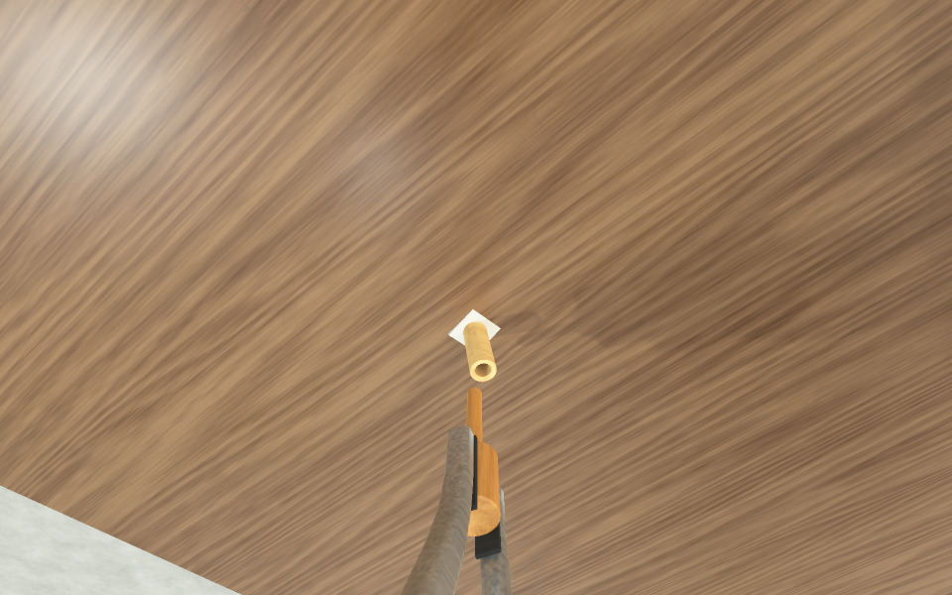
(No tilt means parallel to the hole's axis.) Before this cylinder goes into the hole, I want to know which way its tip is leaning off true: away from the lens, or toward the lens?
Away from the lens

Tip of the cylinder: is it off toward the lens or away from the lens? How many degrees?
Away from the lens, 6.6°

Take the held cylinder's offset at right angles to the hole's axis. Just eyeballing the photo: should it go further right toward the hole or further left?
It should go further right.

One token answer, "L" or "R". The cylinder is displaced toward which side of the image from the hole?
L

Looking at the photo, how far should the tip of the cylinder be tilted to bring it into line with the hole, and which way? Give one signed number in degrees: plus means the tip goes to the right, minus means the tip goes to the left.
-5.8°

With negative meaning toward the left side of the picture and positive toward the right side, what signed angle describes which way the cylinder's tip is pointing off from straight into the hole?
+5.8°

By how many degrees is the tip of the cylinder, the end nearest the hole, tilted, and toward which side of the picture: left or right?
5.8° to the right

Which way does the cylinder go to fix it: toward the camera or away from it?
Toward the camera, 7.8 mm.

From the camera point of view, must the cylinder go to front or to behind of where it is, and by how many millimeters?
To front, 7.8 mm

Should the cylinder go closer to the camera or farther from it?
Closer
